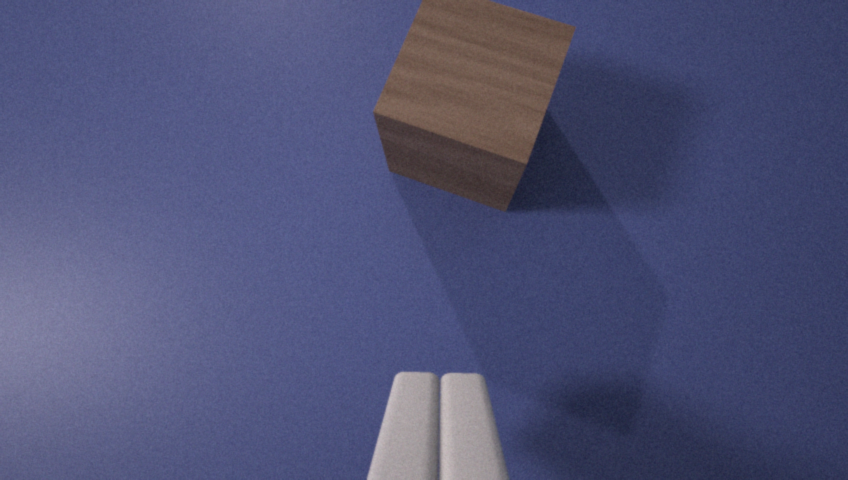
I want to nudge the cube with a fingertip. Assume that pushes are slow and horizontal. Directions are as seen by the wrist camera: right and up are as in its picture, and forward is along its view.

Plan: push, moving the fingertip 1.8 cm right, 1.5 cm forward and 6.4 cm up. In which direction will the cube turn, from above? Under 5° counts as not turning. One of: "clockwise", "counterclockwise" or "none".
counterclockwise

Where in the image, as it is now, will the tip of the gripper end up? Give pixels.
[518, 106]

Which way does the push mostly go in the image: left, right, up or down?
up

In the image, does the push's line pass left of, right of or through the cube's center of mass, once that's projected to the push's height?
Right of it
